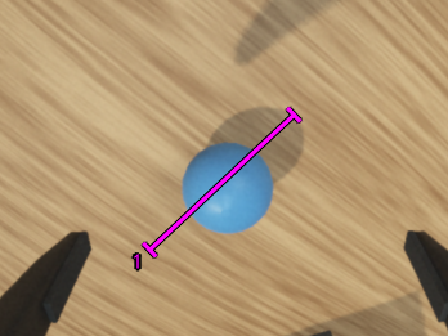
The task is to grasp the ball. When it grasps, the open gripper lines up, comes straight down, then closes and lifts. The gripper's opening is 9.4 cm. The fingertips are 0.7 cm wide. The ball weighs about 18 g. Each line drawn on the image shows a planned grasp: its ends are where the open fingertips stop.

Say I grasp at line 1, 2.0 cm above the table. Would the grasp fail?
No.
